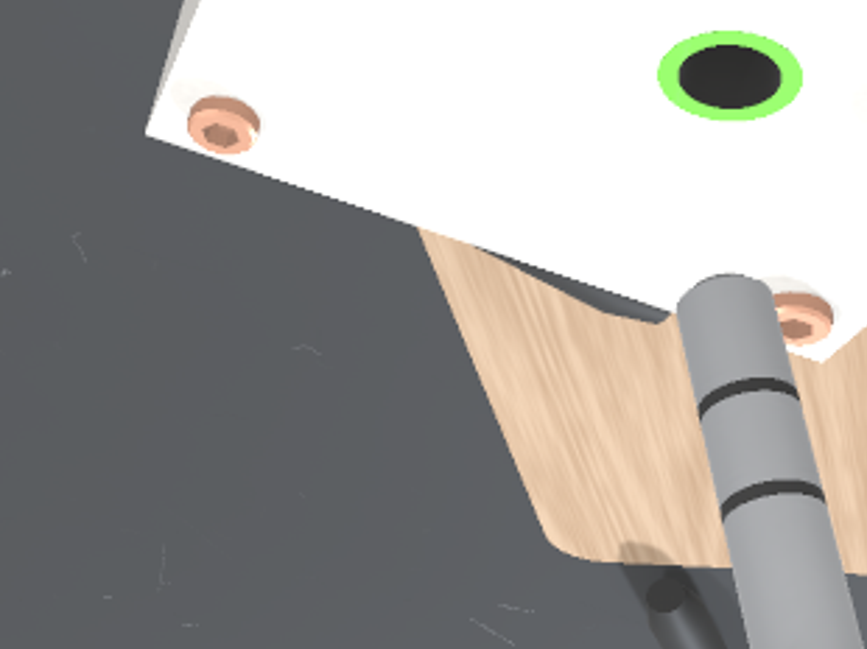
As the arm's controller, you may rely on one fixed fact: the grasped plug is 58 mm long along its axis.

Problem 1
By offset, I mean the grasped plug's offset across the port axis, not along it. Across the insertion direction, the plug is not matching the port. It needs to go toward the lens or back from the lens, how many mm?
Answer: Toward the lens, 3 mm.

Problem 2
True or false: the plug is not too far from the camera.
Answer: False

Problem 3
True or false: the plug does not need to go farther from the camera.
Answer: True

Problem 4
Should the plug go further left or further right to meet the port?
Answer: left

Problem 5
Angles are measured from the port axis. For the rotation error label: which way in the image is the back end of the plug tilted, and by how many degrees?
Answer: Right, 15°
